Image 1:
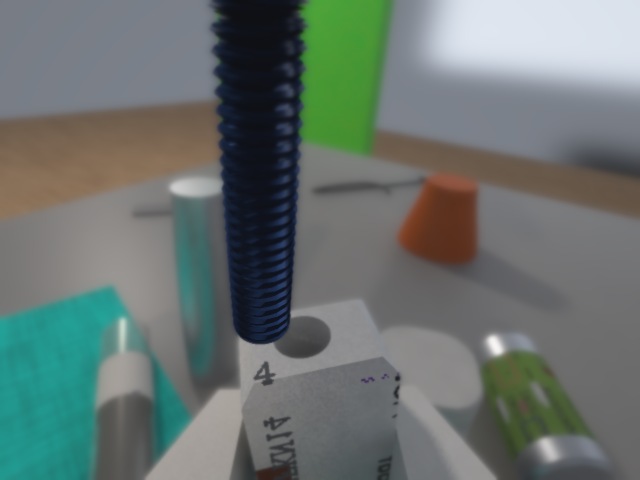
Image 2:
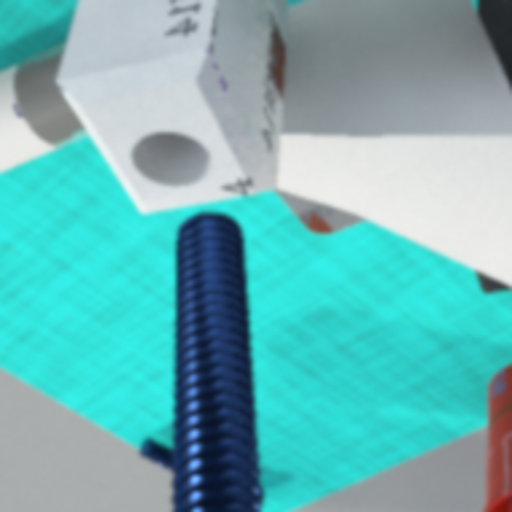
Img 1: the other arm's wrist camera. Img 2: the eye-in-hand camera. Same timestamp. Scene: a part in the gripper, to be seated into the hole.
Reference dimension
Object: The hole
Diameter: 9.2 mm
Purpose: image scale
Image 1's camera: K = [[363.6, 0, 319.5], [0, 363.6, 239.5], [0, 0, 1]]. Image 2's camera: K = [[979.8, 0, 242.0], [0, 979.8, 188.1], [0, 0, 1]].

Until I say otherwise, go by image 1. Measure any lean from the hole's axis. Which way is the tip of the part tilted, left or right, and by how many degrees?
Left, 6 degrees
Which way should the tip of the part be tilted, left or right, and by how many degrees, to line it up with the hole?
Right, 6 degrees
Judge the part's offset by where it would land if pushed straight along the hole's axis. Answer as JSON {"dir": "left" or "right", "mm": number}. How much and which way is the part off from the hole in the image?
{"dir": "left", "mm": 6}
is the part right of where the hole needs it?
no
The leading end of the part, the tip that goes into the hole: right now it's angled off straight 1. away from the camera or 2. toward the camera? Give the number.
1
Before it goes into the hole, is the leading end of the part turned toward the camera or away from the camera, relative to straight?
away
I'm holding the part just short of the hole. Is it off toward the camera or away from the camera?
It's off toward the camera.
